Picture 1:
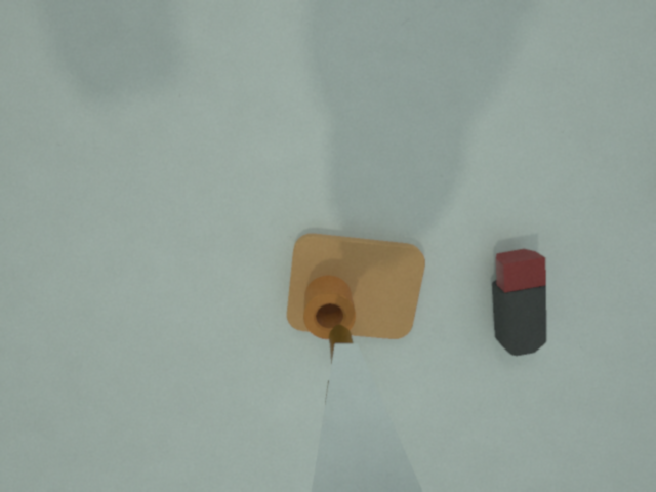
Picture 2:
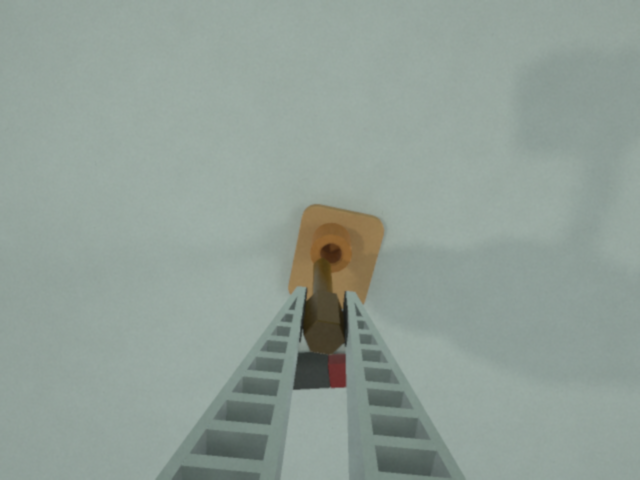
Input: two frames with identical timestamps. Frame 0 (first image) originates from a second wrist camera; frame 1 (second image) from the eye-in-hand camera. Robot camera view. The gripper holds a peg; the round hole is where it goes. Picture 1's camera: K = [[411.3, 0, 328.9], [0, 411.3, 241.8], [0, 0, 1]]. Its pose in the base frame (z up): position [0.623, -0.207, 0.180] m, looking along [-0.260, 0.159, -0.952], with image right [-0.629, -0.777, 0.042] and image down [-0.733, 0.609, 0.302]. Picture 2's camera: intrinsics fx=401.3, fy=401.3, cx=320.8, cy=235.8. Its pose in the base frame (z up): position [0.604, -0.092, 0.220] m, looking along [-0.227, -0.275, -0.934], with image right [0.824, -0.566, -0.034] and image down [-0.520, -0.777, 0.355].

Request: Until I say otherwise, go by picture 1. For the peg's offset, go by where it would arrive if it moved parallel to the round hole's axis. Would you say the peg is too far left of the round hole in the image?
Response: No
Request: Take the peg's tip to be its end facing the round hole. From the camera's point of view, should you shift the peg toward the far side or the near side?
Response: The near side
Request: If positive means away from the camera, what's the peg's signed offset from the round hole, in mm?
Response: +5 mm
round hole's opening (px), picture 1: (329, 317)
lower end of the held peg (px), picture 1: (339, 330)
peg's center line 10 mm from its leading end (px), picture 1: (340, 342)
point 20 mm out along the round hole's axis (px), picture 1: (332, 342)
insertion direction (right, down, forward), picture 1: [-0.04, -0.30, 0.95]
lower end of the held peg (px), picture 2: (321, 262)
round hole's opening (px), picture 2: (330, 254)
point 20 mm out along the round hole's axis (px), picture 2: (330, 270)
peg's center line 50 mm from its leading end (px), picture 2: (323, 315)
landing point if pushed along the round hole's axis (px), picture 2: (321, 260)
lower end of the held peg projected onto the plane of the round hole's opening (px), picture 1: (338, 326)
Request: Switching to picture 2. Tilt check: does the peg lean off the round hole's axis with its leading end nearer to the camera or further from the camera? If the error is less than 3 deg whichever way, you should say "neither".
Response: neither
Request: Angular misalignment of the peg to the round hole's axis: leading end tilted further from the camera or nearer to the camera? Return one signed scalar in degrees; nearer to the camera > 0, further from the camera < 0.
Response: +0.5
